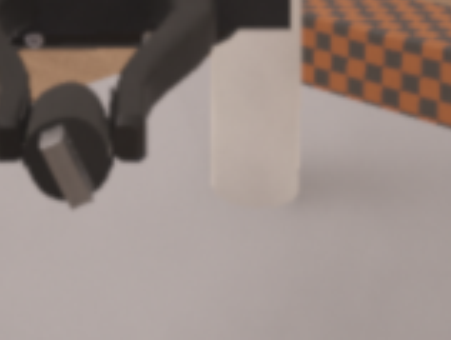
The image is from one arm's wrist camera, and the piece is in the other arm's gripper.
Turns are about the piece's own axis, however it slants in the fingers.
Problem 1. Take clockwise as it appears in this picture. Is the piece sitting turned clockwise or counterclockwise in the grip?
Counterclockwise
